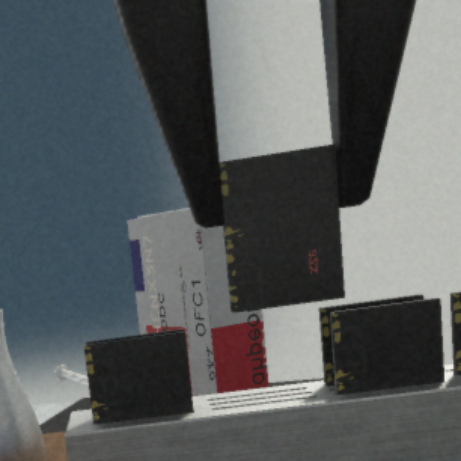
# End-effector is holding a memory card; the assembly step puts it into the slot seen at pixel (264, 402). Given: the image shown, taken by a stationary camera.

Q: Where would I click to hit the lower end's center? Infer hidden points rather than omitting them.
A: (287, 305)
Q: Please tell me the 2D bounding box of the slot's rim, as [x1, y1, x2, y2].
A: [211, 395, 318, 410]
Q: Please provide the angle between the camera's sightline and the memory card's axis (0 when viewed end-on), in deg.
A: 83.5
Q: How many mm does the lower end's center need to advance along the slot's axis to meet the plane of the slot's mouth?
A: 23.5 mm
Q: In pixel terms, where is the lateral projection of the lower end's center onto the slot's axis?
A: (255, 303)
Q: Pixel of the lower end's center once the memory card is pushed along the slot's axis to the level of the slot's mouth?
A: (295, 410)
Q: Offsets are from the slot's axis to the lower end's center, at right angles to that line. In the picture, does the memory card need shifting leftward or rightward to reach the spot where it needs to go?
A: It needs shifting leftward.
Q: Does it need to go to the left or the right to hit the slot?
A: left
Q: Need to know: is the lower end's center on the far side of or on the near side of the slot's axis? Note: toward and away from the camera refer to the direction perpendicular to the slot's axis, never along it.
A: near side
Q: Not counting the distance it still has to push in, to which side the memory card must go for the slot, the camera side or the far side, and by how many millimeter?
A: To the far side, 13.5 mm.
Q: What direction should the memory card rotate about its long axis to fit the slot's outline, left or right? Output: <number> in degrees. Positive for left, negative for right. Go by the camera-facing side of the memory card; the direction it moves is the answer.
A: 0.0
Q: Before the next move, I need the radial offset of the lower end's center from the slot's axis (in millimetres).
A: 15.1
